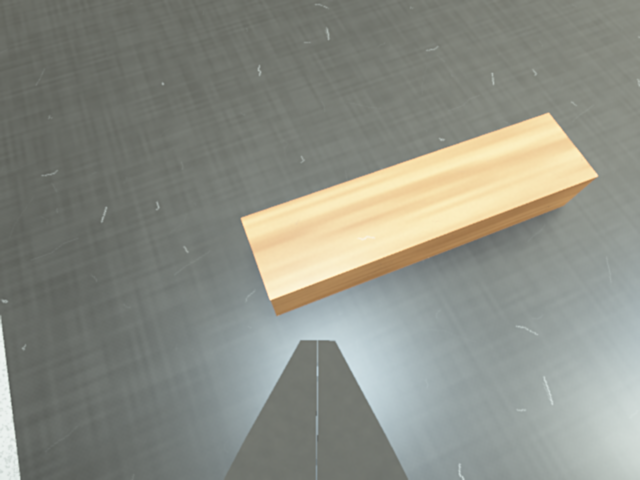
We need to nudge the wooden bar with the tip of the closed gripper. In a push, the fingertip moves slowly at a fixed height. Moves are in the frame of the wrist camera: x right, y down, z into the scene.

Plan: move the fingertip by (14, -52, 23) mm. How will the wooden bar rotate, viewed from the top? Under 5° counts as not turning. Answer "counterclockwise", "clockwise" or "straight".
clockwise

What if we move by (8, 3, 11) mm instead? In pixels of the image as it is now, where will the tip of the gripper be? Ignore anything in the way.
(339, 352)

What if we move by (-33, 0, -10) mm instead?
(212, 361)

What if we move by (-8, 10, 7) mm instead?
(296, 374)

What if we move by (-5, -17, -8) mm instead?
(300, 306)

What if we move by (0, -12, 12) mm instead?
(317, 312)

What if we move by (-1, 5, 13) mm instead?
(316, 355)
